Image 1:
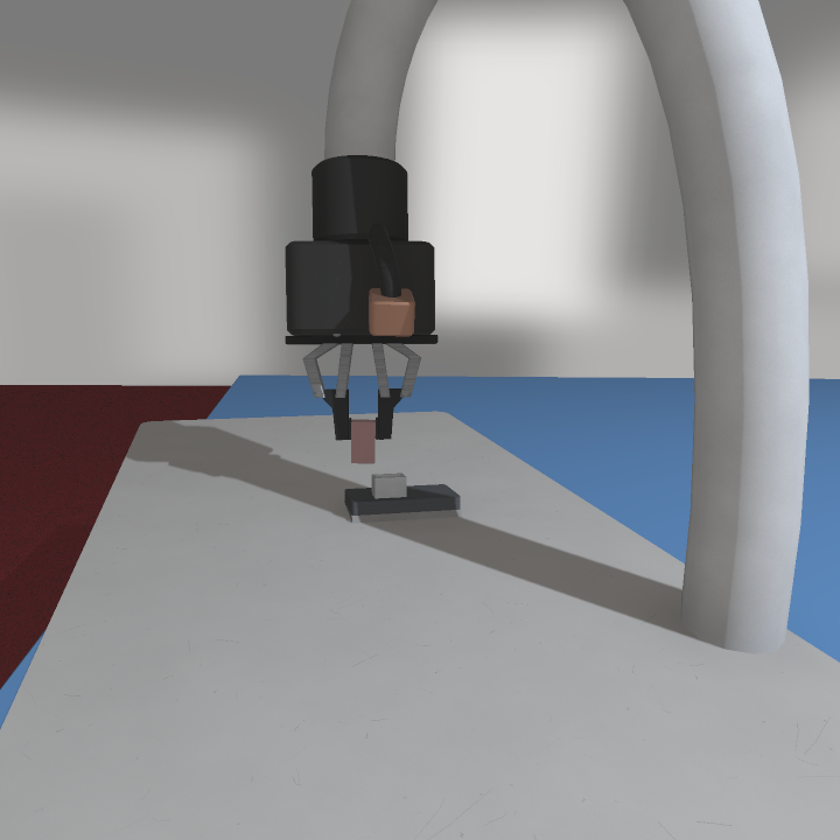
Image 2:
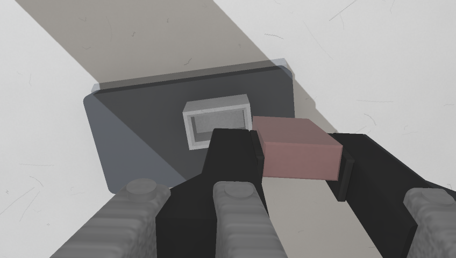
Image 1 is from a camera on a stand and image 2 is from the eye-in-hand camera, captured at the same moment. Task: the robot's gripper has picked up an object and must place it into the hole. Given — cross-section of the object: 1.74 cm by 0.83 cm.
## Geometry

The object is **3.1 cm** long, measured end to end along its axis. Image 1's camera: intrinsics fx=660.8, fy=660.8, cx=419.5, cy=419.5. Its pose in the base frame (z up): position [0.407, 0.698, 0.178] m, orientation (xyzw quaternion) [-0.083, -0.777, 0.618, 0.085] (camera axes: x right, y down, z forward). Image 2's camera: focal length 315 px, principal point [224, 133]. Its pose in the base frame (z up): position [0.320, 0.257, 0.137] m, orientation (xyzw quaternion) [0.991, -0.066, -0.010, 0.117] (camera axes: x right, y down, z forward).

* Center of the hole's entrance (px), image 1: [388, 475]
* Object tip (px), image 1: [363, 462]
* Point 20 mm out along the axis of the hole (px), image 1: [388, 449]
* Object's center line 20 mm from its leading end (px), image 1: [363, 435]
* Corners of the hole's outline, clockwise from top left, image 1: [375, 474], [399, 473], [402, 476], [377, 477]
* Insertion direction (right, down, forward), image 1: [0.00, 0.99, 0.12]
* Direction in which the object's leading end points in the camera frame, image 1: [-0.04, 0.98, 0.21]
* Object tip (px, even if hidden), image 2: [279, 129]
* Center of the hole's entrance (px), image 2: [218, 127]
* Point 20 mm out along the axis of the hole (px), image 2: [218, 148]
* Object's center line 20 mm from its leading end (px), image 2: [291, 147]
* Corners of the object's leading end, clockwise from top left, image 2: [254, 117], [306, 119], [303, 142], [252, 139]
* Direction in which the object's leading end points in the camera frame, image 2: [0.01, -0.24, 0.97]
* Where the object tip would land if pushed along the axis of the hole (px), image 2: [273, 119]
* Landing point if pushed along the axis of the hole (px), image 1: [363, 476]

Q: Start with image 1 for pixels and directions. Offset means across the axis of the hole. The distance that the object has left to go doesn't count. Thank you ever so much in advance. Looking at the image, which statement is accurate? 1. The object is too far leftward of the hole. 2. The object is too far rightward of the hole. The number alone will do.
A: 1

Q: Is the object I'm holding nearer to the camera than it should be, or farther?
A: It's nearer than it should be.

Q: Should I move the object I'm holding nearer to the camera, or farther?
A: I should move it farther.

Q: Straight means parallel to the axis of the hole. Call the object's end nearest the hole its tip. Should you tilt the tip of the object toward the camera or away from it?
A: toward

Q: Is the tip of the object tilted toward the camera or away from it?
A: away

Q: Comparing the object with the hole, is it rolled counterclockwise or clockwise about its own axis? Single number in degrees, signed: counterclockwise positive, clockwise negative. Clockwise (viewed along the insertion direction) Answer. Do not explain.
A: -10.4
